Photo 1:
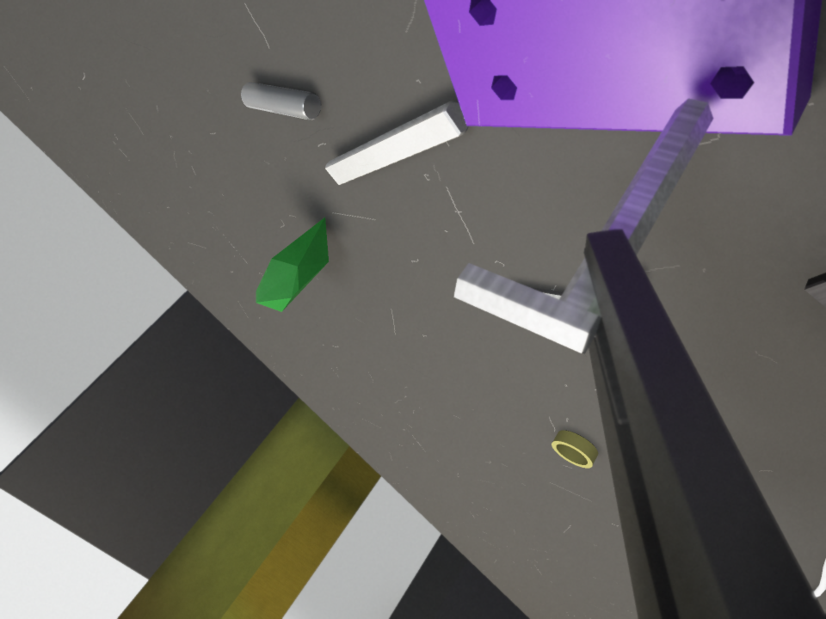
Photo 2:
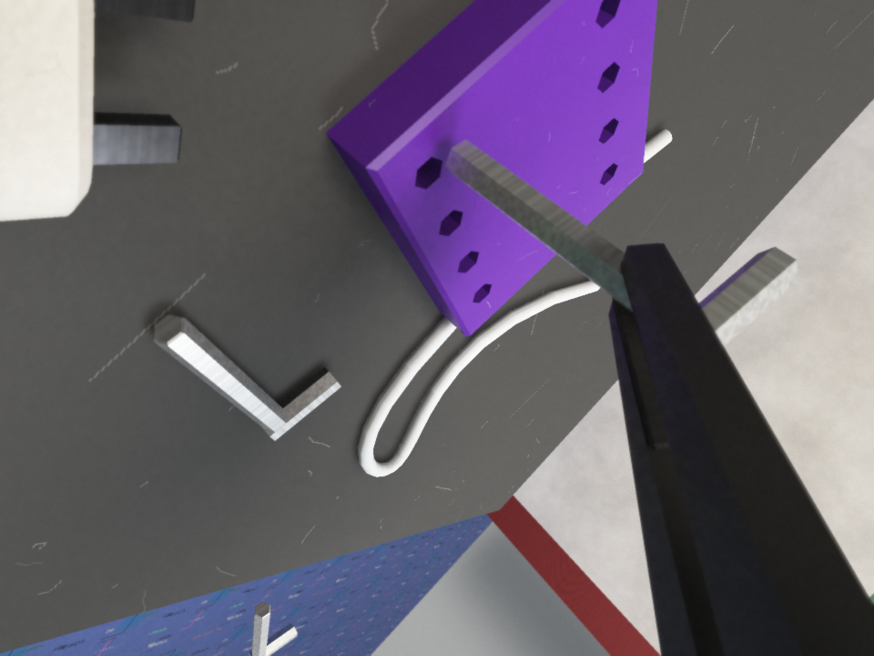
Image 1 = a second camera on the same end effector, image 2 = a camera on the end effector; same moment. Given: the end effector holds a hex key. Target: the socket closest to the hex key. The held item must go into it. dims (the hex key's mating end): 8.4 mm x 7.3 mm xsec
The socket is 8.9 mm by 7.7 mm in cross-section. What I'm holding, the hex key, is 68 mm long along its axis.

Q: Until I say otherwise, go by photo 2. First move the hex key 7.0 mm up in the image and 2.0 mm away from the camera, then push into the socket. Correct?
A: Not yet. That move goes the wrong way. Roll the hex key 15.0 deg counterclockwise, as seen from its tail end. Shift the hex key 7.0 mm down in the image and 2.0 mm away from the camera. Then slide it straight in.
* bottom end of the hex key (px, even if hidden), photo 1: (695,112)
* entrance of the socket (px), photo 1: (731,83)
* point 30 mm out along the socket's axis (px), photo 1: (680,167)
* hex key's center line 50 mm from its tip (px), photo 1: (601,271)
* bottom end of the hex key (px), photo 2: (457,156)
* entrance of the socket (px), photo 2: (428,173)
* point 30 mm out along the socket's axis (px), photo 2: (519,247)
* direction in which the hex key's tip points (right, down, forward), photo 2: [-0.63, -0.62, 0.48]
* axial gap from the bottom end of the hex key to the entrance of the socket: 5.0 mm
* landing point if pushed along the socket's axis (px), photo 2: (443,144)
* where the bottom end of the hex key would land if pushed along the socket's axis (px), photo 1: (702,100)
